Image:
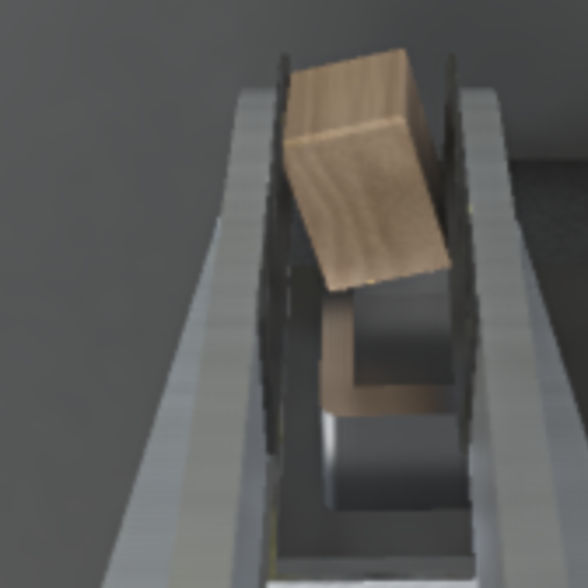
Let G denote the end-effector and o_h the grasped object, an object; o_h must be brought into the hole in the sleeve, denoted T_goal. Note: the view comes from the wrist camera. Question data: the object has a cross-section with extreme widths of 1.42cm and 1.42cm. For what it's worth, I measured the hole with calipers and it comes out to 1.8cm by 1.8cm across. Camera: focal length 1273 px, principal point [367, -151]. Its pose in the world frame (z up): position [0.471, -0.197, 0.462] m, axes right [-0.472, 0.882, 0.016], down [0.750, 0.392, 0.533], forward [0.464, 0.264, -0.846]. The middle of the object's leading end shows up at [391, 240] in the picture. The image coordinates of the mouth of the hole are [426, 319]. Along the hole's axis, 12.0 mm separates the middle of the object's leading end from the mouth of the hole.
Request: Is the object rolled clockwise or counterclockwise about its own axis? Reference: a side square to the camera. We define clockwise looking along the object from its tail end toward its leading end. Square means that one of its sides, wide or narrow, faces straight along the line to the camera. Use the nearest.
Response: clockwise
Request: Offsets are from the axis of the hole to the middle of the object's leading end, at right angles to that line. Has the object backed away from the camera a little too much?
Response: Yes
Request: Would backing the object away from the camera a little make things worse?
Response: Yes
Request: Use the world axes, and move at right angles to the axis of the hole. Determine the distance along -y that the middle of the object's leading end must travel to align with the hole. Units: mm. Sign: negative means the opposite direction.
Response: -3.8
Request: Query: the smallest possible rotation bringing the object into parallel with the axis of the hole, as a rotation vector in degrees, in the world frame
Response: [-4, 8, -15]
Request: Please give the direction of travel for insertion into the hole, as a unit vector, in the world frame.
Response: [0.88, 0.47, 0.00]
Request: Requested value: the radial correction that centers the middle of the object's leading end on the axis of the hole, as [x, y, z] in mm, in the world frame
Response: [-2.0, 3.8, 2.0]
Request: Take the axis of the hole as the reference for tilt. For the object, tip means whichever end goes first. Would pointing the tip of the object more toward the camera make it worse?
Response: Yes
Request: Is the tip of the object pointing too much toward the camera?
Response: Yes
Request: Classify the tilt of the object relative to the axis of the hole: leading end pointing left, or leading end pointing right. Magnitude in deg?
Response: 16° right
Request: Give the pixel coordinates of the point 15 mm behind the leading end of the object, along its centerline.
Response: [357, 138]
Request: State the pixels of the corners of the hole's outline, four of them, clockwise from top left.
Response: [352, 261], [492, 259], [508, 384], [353, 386]
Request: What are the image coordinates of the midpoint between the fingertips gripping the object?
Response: [367, 120]
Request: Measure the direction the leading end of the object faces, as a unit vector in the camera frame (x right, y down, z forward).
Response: [0.26, 0.89, 0.38]
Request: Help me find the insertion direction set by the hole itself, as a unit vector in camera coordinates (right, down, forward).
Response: [0.00, 0.85, 0.53]
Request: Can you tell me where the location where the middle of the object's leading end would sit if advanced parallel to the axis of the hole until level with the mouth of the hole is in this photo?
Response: [390, 306]
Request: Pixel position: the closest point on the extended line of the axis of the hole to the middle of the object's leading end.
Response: [429, 253]
